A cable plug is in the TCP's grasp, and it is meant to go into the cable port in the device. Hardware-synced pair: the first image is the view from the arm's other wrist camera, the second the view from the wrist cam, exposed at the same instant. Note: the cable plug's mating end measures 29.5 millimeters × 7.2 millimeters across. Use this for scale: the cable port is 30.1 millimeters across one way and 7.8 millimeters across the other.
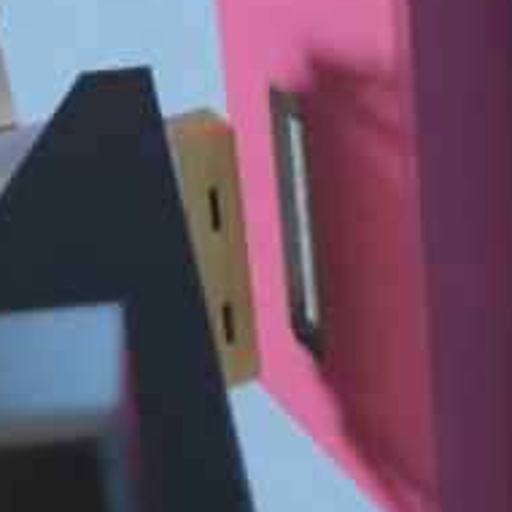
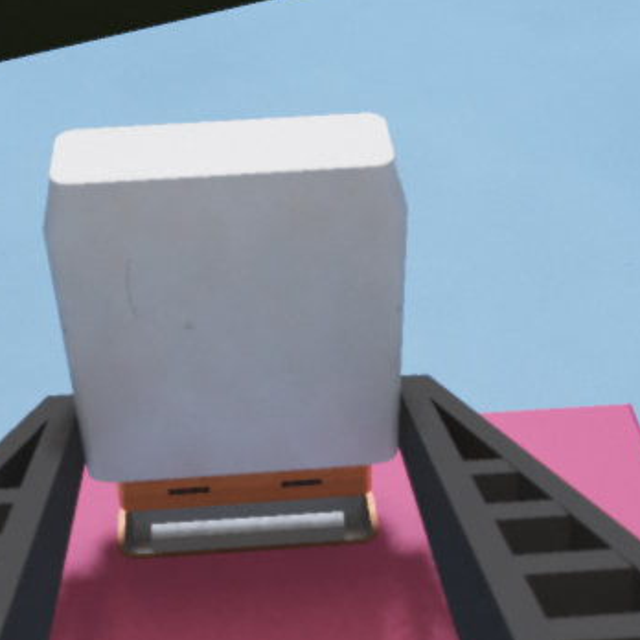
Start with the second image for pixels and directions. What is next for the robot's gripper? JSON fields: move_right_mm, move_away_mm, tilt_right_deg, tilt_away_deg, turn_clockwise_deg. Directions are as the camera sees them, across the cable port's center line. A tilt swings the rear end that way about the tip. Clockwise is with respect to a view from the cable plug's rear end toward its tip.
{"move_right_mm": 0.0, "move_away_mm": 0.0, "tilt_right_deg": 0, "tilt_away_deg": 0, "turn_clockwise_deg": 0}
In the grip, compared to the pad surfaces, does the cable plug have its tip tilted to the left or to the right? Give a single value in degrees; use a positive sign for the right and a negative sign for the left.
0.8
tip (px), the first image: x=234, y=244
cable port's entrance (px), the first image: x=297, y=226
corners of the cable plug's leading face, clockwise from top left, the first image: x=204, y=102, x=235, y=125, x=263, y=383, x=234, y=352
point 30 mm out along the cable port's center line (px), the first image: x=26, y=307
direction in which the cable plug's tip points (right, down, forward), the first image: [0.92, -0.25, 0.31]
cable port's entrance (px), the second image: x=247, y=520
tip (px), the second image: x=245, y=481
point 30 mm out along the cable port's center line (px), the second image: x=237, y=338
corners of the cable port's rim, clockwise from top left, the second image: x=125, y=504, x=366, y=488, x=373, y=538, x=123, y=555
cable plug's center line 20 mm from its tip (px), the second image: x=236, y=357
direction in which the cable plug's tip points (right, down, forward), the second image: [0.02, 0.80, 0.60]
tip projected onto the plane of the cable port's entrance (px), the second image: x=247, y=520
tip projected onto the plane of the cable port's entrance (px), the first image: x=297, y=225
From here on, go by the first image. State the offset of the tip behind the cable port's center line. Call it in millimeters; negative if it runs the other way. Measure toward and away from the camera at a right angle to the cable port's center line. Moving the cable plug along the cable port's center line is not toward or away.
0
